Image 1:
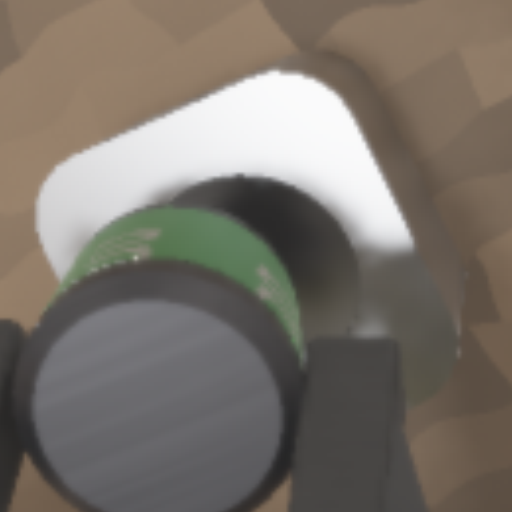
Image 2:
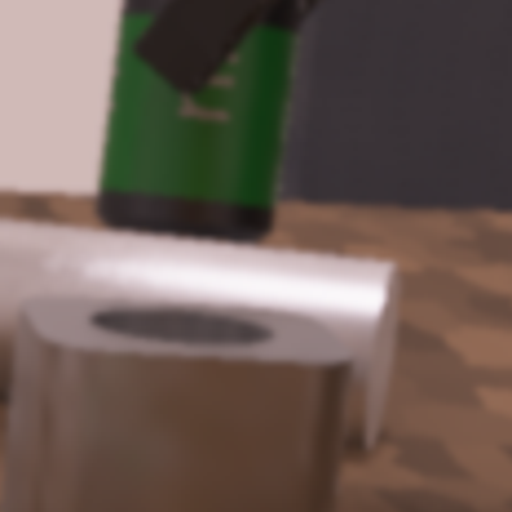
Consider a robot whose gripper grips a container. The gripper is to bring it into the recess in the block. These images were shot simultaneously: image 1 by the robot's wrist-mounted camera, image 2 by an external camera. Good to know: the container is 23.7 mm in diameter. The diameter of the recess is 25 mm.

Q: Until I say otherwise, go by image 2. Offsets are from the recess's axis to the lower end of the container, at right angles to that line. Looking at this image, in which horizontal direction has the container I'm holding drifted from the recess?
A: To the left.
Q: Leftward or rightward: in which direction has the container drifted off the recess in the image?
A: Leftward
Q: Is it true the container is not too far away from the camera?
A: Yes
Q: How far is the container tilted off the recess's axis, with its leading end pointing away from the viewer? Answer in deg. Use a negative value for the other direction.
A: -9.2
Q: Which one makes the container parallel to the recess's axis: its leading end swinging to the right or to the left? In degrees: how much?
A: right, 1.6°
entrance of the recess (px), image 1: (247, 282)
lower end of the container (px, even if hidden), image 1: (181, 308)
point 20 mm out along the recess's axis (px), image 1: (211, 330)
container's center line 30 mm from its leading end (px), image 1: (161, 397)
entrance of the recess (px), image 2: (181, 326)
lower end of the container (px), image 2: (180, 238)
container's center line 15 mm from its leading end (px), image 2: (195, 125)
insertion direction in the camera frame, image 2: [-0.05, 0.97, 0.25]
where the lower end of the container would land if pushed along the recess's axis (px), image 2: (171, 331)
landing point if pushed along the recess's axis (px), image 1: (206, 279)
